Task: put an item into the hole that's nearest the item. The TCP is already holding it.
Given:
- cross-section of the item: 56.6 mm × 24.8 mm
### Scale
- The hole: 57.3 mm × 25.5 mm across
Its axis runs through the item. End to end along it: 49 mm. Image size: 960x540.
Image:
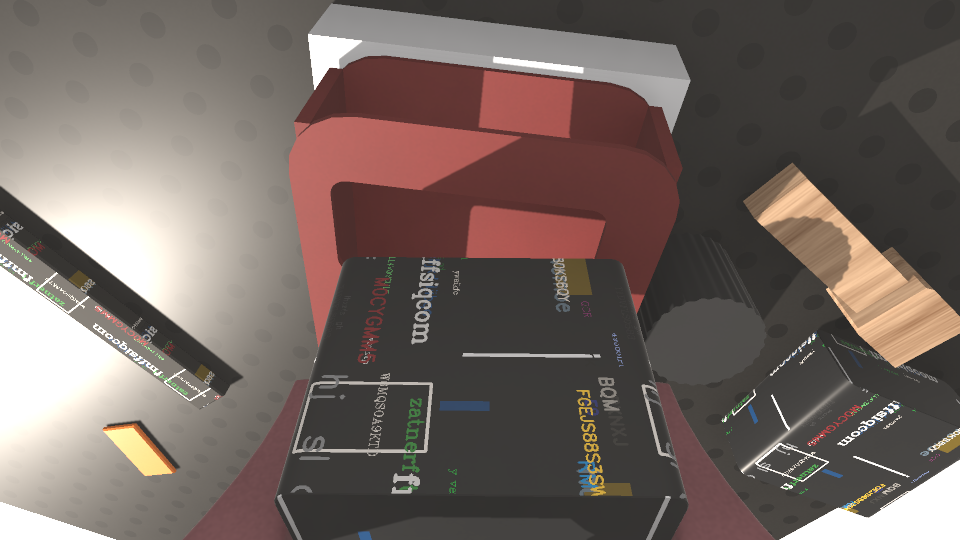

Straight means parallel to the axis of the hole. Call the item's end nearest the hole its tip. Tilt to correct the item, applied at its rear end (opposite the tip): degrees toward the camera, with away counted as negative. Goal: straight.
-1.6°
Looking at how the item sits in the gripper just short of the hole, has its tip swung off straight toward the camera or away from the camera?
Its tip has swung 1.6° away from the camera.
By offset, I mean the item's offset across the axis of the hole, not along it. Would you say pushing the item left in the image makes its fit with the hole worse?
No
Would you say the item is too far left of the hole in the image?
No
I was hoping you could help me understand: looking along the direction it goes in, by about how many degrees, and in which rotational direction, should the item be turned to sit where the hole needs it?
5.0° clockwise
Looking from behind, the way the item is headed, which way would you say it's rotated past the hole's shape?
Counterclockwise.
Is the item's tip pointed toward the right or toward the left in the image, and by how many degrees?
Toward the left, 3.8°
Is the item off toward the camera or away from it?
away
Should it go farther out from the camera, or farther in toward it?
Farther in toward the camera, 6.5 mm.
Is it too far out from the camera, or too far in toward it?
Too far out from the camera, 6.5 mm.
